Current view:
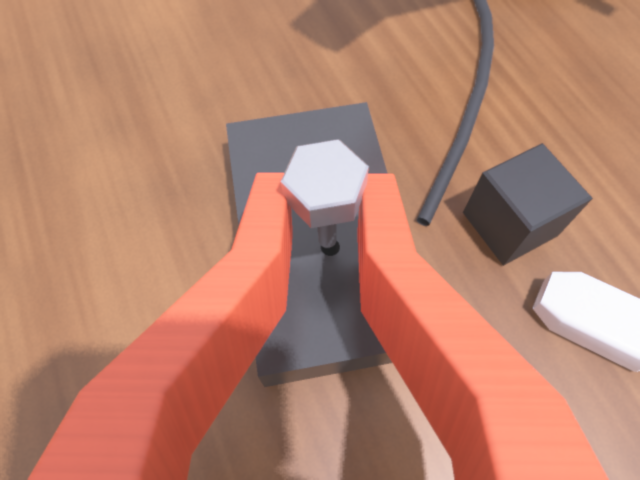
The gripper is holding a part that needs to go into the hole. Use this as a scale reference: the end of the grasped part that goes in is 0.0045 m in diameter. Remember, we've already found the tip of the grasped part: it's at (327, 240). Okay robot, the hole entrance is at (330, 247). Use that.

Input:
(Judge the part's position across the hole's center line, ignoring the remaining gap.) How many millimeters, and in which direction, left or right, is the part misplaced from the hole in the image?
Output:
0.7 mm, left
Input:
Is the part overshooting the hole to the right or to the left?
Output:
left
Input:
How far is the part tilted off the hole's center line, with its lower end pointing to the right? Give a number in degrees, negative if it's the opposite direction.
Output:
1
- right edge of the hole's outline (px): (340, 247)
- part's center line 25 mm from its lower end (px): (325, 185)
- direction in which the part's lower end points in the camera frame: [0.03, 0.45, 0.89]
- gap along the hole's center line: 0.40 cm
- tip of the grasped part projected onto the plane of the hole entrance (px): (327, 247)
